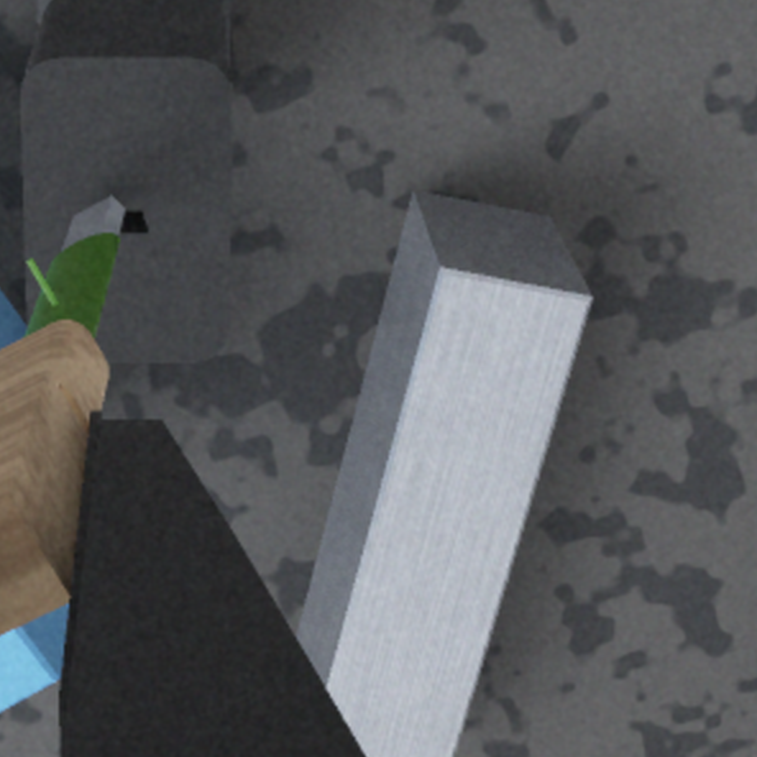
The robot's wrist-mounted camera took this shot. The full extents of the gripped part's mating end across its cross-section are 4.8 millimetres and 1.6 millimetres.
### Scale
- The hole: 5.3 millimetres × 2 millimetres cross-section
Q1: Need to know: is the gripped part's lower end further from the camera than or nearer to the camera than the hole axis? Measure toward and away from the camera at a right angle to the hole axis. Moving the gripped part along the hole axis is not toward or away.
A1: Nearer
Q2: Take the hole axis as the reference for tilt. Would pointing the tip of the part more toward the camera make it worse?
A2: No
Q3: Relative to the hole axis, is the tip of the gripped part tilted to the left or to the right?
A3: Right
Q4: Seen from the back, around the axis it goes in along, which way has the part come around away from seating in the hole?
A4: Counterclockwise
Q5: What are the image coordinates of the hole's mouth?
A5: (119, 222)
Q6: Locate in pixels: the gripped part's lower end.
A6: (98, 210)
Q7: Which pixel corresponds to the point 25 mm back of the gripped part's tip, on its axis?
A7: (69, 304)
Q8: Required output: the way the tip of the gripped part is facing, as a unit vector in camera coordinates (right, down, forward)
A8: [0.04, -0.27, 0.96]
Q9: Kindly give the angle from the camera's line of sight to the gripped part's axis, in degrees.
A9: 17 degrees
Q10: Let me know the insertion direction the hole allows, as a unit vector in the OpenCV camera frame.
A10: [0.00, -0.33, 0.94]
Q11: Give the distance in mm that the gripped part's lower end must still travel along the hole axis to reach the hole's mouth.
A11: 1.6 mm
